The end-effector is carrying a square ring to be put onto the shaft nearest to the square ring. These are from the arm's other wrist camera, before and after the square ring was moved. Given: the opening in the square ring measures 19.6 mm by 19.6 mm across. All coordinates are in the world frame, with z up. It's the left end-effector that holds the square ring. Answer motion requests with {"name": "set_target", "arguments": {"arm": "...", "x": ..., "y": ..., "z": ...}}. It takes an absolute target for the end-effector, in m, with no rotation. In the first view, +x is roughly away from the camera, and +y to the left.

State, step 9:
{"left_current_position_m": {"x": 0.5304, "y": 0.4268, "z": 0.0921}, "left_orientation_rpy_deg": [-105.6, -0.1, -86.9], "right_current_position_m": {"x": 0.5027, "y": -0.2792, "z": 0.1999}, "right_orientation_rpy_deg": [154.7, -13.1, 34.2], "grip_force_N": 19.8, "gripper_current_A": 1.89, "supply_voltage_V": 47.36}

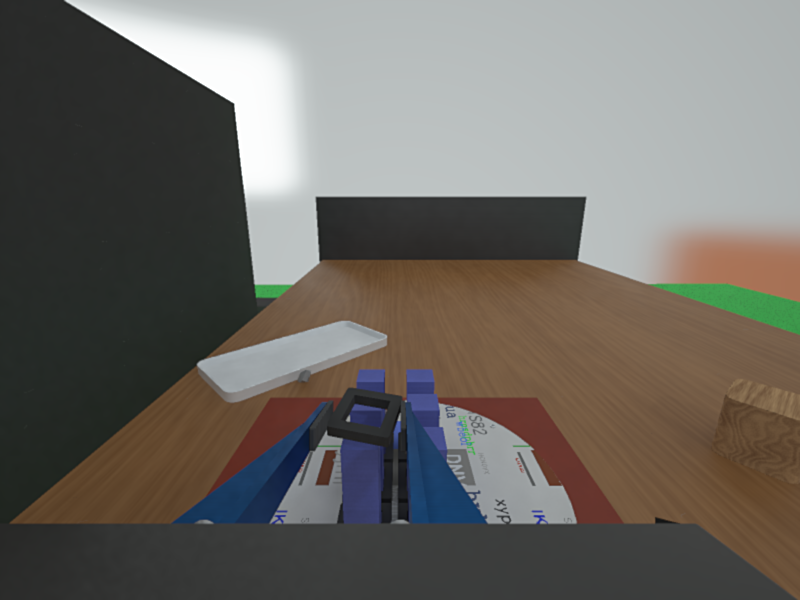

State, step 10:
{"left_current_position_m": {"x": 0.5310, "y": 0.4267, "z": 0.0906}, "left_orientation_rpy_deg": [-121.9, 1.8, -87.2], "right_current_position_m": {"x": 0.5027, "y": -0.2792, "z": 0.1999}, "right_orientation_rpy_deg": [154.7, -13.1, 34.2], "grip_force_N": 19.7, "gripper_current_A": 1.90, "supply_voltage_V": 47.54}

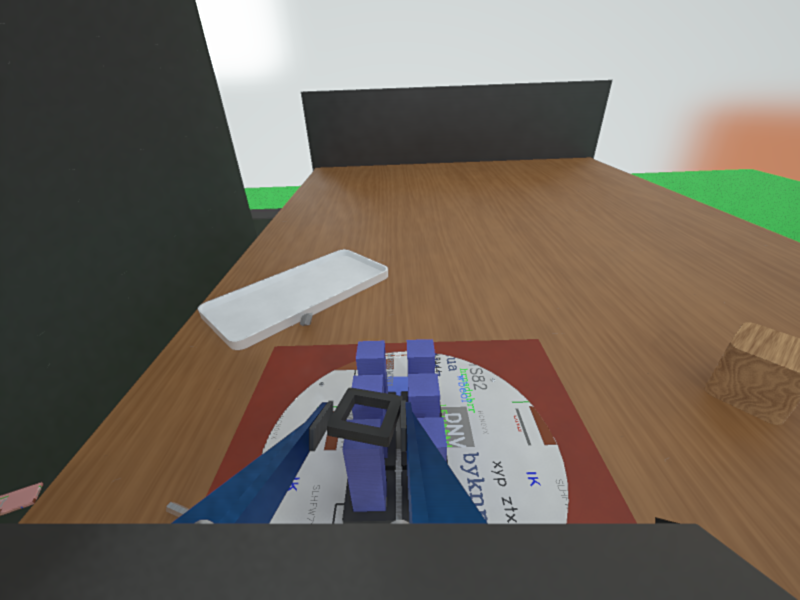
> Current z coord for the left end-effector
0.0906 m
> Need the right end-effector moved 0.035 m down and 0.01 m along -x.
{"name": "set_target", "arguments": {"arm": "right", "x": 0.4927, "y": -0.2792, "z": 0.1649}}
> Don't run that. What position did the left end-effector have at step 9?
{"x": 0.5304, "y": 0.4268, "z": 0.0921}
